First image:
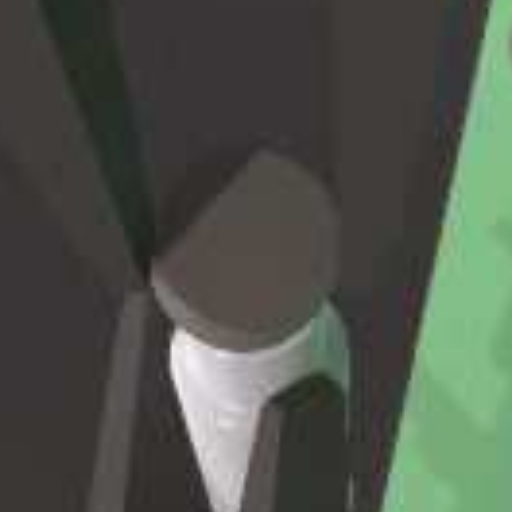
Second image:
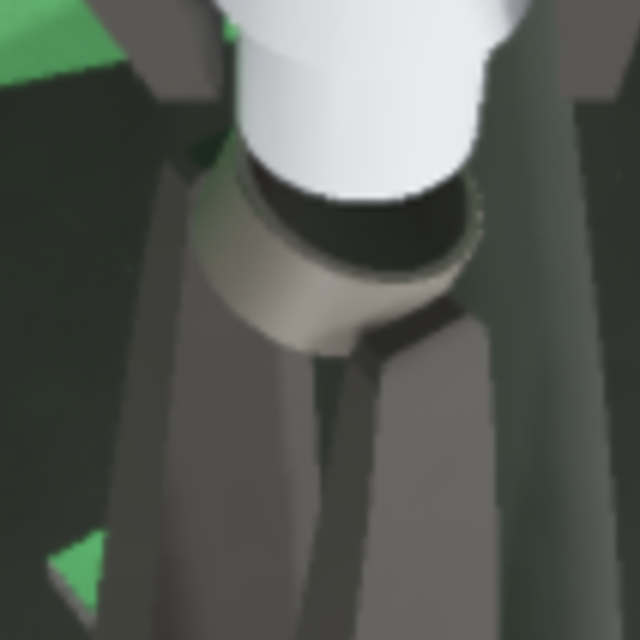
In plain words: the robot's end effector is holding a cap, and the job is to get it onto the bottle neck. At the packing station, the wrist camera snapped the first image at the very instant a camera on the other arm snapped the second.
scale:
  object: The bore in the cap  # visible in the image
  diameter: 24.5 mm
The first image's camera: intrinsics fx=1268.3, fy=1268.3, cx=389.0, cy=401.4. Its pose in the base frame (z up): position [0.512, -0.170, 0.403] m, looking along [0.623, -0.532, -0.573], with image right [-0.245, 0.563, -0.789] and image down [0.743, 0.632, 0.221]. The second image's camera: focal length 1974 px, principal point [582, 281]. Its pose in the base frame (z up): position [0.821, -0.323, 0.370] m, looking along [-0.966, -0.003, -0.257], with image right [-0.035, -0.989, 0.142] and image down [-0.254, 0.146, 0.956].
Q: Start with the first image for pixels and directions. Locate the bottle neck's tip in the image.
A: [250, 293]

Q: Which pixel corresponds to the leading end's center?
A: [240, 265]

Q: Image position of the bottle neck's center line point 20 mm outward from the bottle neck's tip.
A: [240, 225]

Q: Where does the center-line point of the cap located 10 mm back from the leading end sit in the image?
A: [248, 246]

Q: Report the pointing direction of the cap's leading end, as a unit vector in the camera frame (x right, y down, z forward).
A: [-0.24, 0.18, 0.95]

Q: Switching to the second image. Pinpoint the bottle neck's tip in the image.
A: [357, 116]

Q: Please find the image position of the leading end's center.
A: [360, 177]

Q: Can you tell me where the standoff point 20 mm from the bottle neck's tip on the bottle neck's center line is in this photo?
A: [347, 247]

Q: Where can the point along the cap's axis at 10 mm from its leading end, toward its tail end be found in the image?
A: [326, 234]

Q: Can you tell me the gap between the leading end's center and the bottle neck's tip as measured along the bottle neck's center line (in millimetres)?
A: 8.2 mm

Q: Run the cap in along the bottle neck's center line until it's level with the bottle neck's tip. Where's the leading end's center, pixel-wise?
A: [365, 121]

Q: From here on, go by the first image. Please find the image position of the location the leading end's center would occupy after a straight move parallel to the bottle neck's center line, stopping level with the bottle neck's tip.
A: [244, 291]

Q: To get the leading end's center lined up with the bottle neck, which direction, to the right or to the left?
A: Right

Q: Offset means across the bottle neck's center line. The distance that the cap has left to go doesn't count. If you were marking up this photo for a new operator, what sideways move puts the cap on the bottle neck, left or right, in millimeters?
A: Right, 0.9 mm

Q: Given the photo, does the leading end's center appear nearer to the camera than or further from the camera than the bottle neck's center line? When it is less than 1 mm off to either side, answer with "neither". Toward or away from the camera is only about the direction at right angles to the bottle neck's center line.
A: neither

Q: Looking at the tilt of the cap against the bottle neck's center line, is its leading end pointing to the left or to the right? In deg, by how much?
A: Left, 10°

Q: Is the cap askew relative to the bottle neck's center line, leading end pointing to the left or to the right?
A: Left

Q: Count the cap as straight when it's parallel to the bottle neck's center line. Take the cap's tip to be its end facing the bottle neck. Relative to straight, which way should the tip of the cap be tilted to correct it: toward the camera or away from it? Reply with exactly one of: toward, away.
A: toward
